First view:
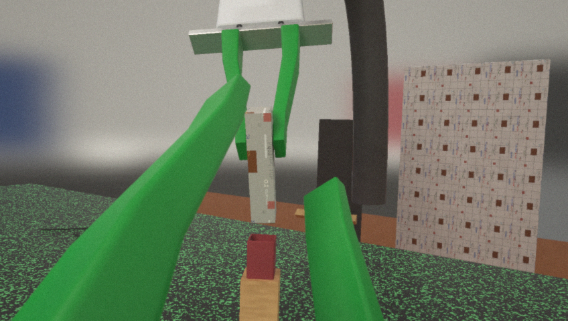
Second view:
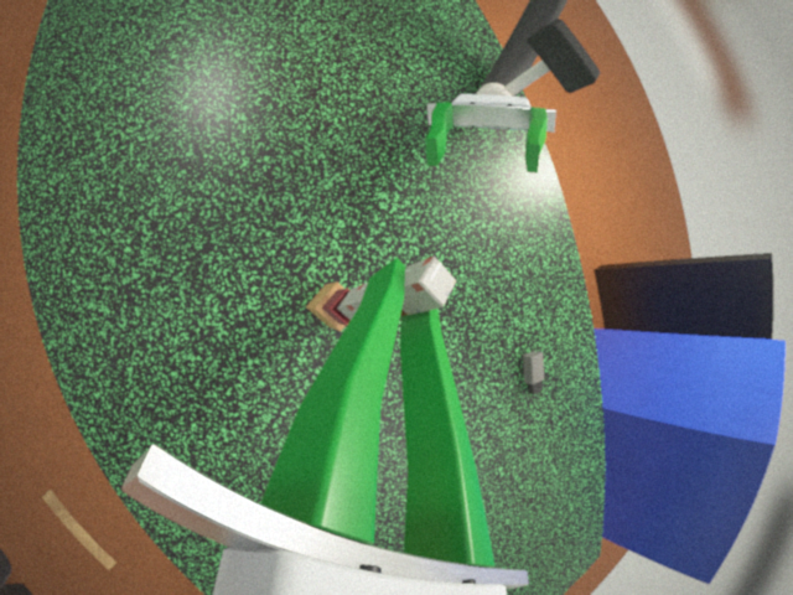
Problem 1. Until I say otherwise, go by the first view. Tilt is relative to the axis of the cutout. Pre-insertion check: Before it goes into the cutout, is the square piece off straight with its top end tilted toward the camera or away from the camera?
Its top end is tilted 15° toward the camera.

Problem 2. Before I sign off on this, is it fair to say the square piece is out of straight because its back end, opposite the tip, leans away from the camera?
No

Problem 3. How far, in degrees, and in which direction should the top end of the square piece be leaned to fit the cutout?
4° to the right

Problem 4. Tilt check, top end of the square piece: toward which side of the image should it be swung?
Right

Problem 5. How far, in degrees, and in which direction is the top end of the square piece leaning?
4° to the left
